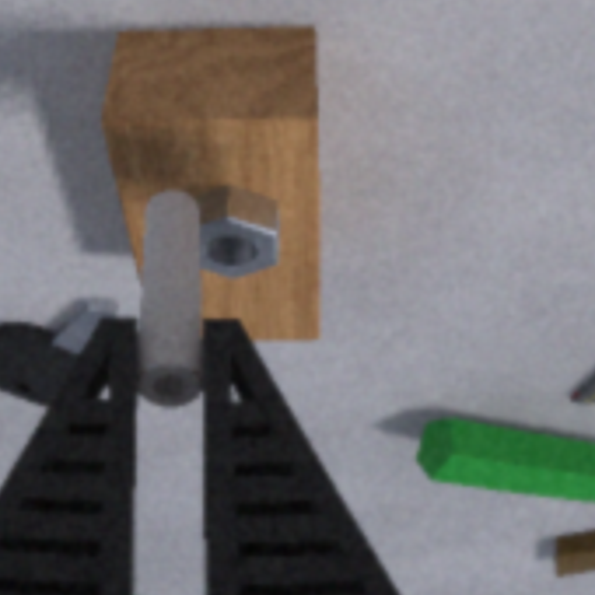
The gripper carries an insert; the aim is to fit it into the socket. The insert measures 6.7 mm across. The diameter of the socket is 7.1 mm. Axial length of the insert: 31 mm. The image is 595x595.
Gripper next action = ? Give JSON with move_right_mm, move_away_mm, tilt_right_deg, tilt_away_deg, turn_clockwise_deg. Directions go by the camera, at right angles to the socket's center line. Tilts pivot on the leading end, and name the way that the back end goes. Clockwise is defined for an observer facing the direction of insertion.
{"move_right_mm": 8.1, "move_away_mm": 10.0, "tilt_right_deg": -4, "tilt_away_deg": 17, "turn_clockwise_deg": 0}
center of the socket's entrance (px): (231,251)
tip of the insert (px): (172,212)
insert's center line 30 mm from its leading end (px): (169,378)
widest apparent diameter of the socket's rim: 52 px
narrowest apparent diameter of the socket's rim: 30 px
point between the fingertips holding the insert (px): (170,331)
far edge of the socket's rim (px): (229,265)
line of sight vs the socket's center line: 54 degrees
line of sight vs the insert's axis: 35 degrees
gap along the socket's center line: 2 mm
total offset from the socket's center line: 13 mm
